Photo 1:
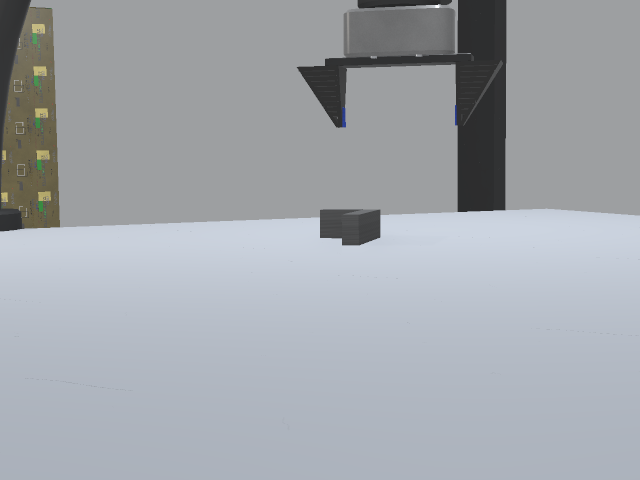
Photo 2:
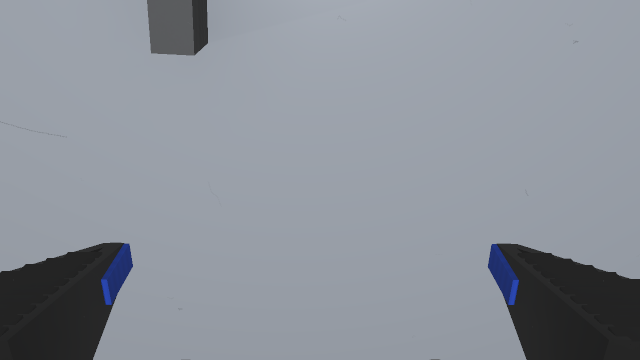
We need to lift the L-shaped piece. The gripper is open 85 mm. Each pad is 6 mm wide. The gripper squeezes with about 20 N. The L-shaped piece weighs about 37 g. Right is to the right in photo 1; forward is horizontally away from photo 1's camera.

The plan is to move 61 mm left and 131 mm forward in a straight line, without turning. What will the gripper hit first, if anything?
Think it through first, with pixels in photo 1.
Path of the gripper's tip: (399, 126) to (318, 131)
Height above the table: 95 mm to 95 mm
Nothing is in the way.
Answer: Nothing
